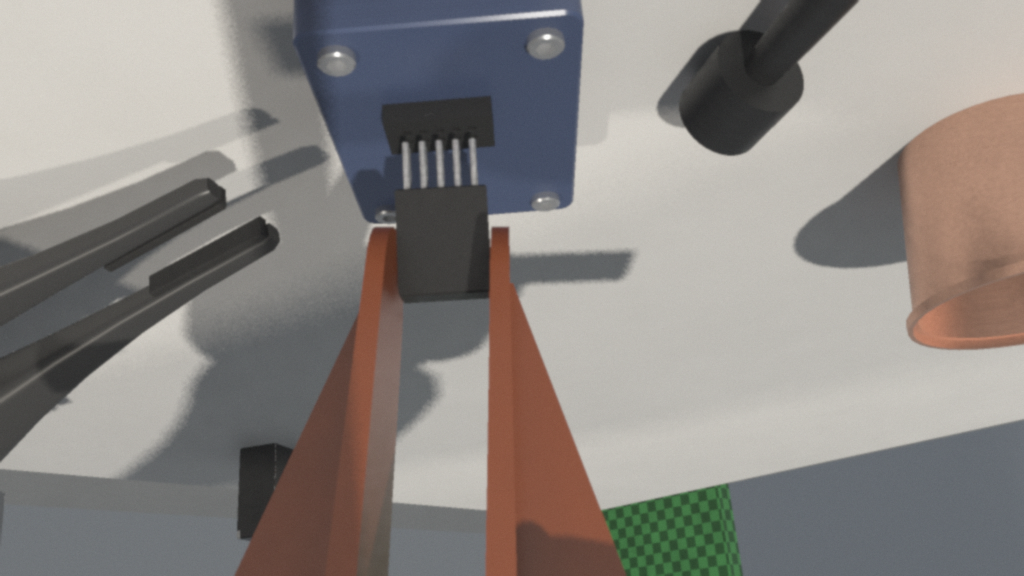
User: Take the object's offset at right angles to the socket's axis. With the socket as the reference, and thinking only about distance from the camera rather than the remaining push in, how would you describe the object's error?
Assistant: Closer to the camera than the target

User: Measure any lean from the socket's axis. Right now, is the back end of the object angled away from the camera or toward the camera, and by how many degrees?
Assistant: Away from the camera, 12 degrees

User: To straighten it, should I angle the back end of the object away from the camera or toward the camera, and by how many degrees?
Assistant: Toward the camera, 12 degrees
